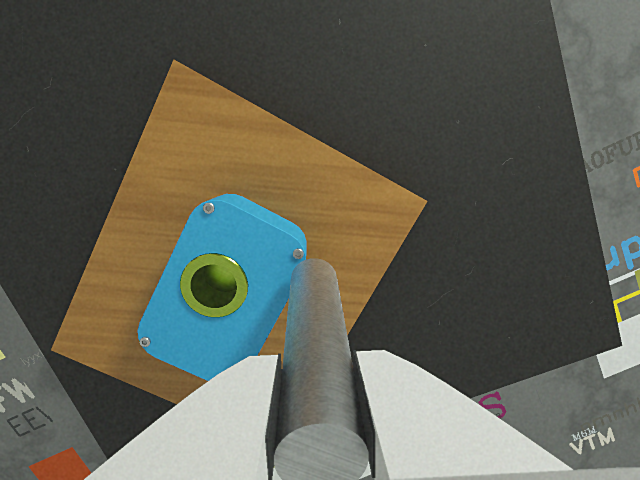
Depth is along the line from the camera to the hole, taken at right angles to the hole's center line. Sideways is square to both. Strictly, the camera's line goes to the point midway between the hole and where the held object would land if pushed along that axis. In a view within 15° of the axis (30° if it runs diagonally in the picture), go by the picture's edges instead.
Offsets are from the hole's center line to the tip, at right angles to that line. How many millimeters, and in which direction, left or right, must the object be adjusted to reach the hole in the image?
36 mm, left
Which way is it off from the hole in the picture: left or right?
Right
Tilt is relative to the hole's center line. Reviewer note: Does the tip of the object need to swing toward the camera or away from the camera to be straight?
The tip needs to swing 6° away from the camera.
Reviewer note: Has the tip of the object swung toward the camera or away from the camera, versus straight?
The tip has swung 6° toward the camera.
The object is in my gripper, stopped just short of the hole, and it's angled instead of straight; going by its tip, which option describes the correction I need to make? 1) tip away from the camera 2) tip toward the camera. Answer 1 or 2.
1
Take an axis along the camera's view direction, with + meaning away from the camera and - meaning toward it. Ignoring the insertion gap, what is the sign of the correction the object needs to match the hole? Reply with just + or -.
+
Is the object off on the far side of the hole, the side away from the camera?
No
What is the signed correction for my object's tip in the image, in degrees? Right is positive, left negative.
3°
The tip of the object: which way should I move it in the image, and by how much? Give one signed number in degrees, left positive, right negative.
-3°
